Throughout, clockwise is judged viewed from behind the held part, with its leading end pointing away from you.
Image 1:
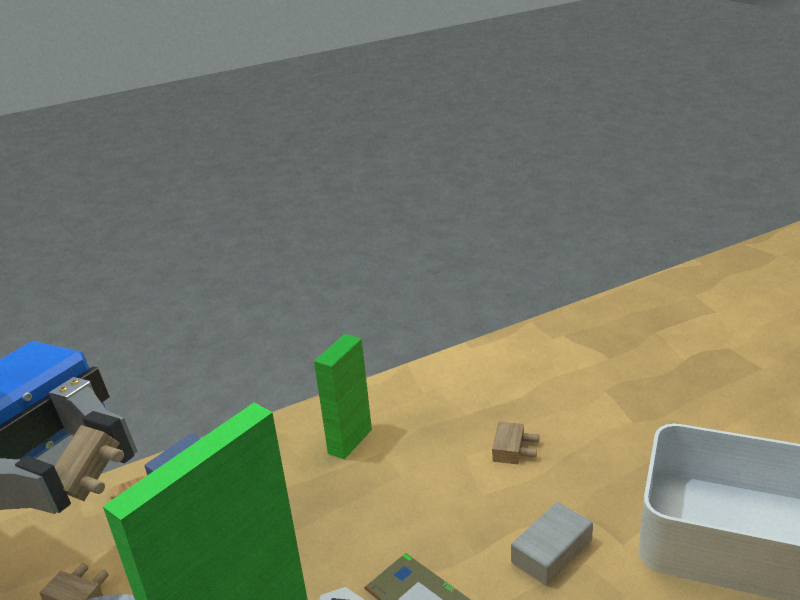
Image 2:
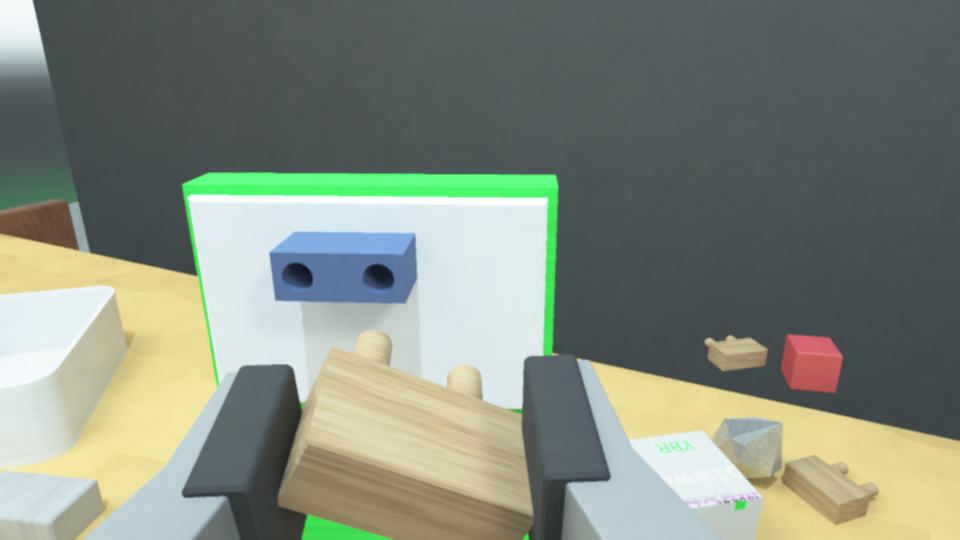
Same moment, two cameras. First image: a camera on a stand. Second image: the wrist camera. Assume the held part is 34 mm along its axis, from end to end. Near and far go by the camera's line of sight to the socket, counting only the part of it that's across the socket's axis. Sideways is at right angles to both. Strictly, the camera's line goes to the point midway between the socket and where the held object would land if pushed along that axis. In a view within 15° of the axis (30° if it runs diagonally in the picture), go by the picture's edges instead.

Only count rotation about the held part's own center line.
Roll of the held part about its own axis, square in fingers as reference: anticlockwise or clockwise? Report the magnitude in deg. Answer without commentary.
28° clockwise
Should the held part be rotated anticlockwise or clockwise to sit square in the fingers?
Anticlockwise
